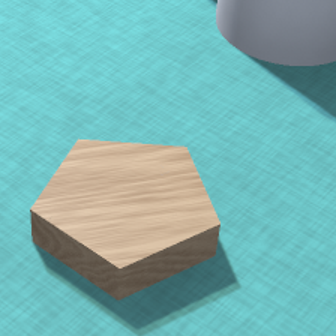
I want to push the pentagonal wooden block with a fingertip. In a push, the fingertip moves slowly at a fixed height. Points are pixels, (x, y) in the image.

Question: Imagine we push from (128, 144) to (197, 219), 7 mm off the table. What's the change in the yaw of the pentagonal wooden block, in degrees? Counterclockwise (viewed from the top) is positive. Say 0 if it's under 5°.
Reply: -42
